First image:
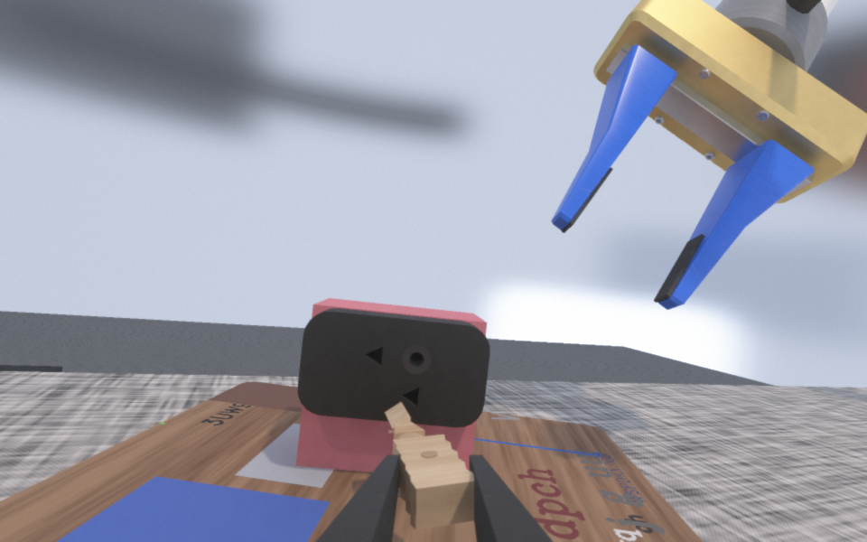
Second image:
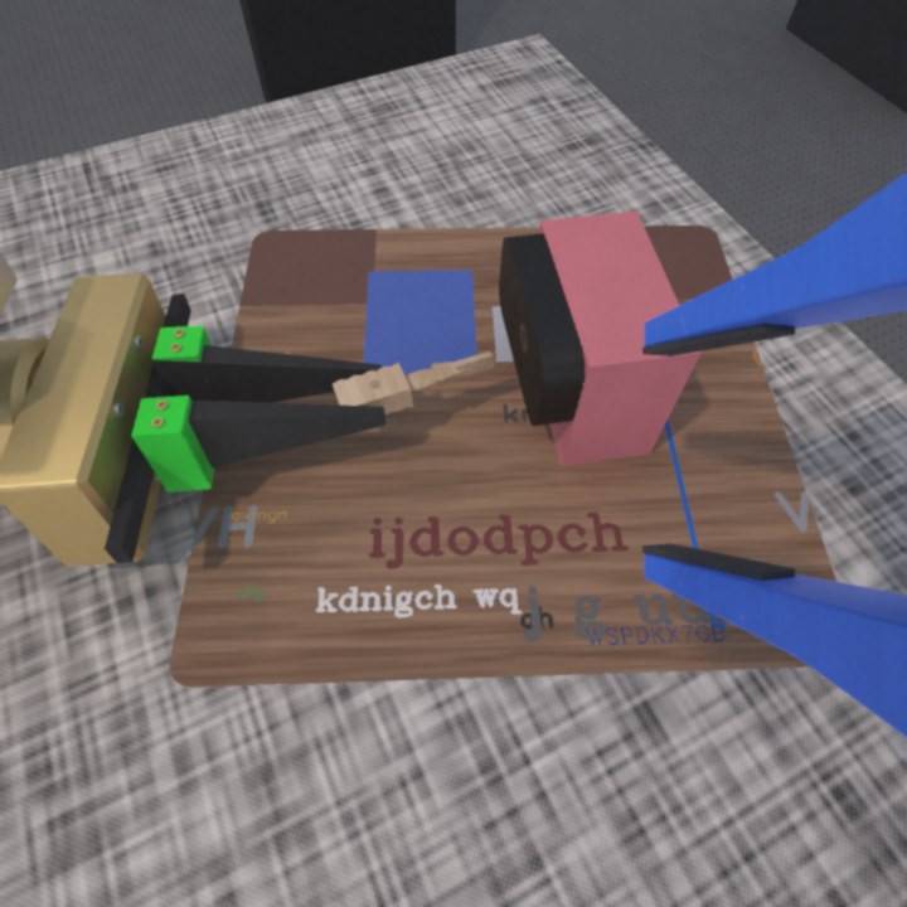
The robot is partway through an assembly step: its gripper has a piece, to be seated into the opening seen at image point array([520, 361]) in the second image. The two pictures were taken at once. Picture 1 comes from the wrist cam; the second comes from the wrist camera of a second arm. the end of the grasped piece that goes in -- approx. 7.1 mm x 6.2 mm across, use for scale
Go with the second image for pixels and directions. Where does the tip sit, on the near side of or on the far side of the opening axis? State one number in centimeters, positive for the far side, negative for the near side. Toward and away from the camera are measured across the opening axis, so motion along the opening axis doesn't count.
0.6

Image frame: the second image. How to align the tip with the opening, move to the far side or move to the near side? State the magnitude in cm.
0.6 cm to the near side

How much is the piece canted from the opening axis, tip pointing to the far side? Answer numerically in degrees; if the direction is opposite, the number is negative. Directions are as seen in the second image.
7

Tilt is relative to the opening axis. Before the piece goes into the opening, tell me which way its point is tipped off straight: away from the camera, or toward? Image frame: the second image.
Away

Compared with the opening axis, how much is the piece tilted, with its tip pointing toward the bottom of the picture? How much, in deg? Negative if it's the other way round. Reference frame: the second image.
-10

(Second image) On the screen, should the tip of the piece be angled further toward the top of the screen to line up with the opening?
No
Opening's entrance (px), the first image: (412, 396)
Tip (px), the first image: (395, 411)
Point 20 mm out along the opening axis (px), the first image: (413, 412)
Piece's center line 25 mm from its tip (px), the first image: (409, 437)
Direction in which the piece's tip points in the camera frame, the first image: [-0.27, -0.05, 0.96]
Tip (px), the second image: (492, 357)
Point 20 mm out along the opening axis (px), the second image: (471, 367)
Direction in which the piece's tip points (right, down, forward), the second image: [0.93, -0.31, 0.19]
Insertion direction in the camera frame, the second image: [0.99, -0.13, 0.10]
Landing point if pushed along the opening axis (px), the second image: (516, 355)
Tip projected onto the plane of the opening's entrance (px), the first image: (396, 403)

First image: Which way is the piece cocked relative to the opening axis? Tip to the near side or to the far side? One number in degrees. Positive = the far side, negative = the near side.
-2
